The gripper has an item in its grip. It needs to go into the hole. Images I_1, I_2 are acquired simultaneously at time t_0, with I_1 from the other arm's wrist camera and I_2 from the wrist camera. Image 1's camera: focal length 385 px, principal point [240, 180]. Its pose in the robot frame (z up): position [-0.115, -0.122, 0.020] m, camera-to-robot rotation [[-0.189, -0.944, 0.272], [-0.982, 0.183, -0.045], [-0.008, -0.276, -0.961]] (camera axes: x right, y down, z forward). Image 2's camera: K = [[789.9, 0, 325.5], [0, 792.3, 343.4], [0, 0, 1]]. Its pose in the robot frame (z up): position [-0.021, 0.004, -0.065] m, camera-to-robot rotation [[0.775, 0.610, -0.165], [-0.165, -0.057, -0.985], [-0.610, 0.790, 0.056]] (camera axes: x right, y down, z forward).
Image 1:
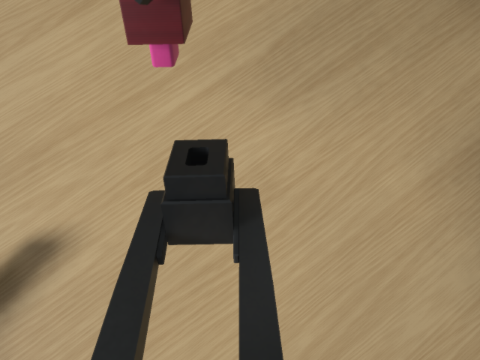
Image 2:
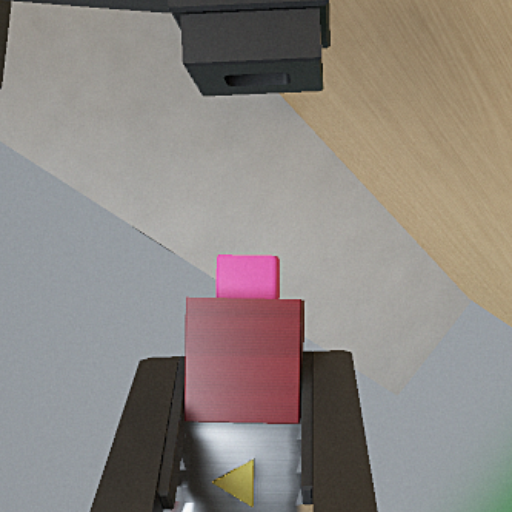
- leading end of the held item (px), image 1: [166, 60]
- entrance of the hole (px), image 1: [197, 156]
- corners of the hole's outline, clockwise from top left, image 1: [188, 147], [209, 146], [206, 165], [184, 165]
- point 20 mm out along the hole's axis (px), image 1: [190, 89]
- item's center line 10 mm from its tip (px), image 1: [160, 16]
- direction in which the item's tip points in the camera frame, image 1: [0.02, 0.79, 0.61]
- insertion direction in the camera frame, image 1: [0.03, 0.83, 0.56]
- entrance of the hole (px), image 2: [257, 79]
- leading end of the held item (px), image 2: [248, 256]
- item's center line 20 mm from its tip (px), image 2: [246, 384]
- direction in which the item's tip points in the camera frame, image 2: [0.02, -1.00, -0.05]
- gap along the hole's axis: 28 mm
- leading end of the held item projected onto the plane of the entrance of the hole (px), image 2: [240, 71]
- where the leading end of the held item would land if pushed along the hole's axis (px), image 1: [180, 160]
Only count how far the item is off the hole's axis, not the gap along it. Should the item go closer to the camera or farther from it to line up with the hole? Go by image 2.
Farther
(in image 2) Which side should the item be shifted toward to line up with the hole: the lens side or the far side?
the far side
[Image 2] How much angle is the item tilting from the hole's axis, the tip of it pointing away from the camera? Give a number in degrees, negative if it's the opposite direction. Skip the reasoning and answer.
-1
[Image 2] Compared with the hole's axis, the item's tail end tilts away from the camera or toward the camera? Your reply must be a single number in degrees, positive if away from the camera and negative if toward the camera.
1
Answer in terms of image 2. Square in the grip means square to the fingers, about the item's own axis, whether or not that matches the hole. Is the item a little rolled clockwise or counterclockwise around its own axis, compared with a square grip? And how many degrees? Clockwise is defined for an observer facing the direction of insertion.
0°
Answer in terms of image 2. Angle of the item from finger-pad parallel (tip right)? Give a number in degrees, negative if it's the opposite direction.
3
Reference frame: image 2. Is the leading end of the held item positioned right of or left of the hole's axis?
left
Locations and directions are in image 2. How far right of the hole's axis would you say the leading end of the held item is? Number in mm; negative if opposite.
-3
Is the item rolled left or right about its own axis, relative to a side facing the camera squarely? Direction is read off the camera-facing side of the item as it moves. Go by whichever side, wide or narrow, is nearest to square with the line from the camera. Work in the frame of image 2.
left
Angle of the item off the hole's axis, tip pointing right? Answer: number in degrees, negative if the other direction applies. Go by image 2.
3
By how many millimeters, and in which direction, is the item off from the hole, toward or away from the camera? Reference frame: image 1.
1 mm toward the camera
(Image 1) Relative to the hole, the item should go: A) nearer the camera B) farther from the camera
B
